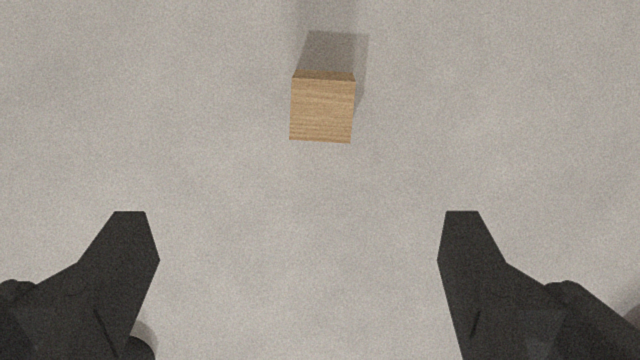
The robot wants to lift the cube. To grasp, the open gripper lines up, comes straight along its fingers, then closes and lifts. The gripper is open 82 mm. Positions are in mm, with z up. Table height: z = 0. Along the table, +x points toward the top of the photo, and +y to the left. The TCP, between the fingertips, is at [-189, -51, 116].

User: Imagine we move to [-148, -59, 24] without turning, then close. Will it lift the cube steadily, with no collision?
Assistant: No
